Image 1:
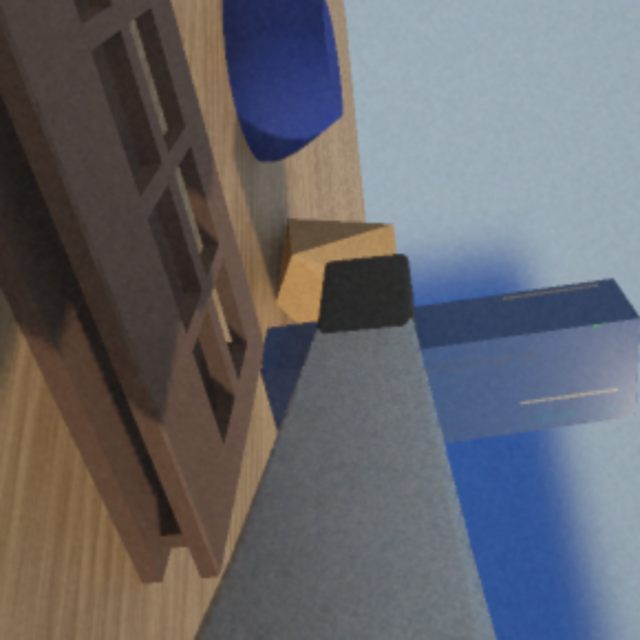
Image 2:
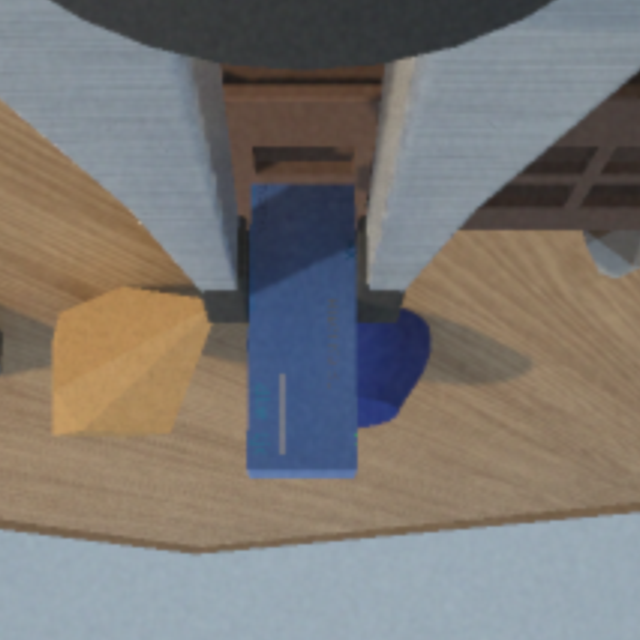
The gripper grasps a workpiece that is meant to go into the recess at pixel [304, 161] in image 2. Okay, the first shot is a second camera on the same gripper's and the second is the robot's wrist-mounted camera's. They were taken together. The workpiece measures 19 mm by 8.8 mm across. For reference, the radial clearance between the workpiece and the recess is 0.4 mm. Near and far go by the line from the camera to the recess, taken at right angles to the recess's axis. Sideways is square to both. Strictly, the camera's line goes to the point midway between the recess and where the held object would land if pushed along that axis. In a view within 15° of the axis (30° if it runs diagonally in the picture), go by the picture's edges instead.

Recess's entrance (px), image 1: (215, 376)

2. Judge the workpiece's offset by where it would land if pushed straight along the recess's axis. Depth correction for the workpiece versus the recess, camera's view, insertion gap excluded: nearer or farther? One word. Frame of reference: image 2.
farther
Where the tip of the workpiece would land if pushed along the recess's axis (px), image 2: (302, 145)
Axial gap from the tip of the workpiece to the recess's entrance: 10.5 mm

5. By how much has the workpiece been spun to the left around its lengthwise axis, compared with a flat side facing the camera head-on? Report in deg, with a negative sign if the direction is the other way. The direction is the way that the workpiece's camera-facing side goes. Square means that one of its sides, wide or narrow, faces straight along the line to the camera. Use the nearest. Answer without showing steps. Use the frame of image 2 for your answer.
0

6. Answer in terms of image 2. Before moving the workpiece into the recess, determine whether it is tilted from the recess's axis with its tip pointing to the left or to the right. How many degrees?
0°

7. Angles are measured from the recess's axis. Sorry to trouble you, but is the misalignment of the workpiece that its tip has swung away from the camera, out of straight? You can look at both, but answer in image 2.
No

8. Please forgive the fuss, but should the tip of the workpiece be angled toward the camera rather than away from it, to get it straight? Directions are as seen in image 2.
No
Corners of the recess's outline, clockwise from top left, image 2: (252, 146), (356, 146), (353, 175), (255, 174)
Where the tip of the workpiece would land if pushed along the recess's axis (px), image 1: (208, 404)
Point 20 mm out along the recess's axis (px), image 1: (339, 362)
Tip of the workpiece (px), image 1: (276, 396)

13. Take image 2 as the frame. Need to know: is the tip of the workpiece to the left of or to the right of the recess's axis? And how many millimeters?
Left, 0.3 mm

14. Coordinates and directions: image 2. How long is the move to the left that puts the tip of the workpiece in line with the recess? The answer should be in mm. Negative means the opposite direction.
-0.3
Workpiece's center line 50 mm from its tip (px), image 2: (302, 457)
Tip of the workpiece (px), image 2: (302, 195)
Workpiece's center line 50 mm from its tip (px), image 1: (604, 350)

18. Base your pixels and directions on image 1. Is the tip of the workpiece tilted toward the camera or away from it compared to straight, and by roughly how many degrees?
Toward the camera, 2°

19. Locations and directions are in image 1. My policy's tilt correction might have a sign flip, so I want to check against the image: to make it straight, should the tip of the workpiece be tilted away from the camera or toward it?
The tip should be tilted away from the camera.

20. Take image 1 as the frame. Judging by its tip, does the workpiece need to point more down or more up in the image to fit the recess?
up
